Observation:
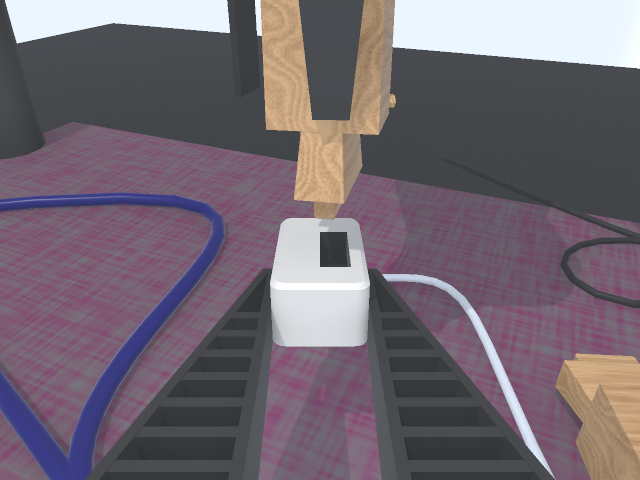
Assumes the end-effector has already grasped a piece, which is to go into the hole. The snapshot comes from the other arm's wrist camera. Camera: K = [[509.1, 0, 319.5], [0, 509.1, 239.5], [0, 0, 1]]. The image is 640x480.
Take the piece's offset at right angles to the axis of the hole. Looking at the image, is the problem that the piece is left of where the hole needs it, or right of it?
It's left of it.
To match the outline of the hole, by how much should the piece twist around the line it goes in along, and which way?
Anticlockwise, 12.0°.
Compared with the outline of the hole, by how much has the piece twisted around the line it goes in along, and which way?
Clockwise, 12.0°.
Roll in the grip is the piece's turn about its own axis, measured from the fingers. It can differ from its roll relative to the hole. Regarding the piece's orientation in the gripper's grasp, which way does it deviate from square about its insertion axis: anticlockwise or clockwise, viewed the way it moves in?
Clockwise
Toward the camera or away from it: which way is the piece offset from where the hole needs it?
Away
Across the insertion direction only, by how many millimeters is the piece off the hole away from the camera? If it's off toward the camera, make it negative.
+4.9 mm
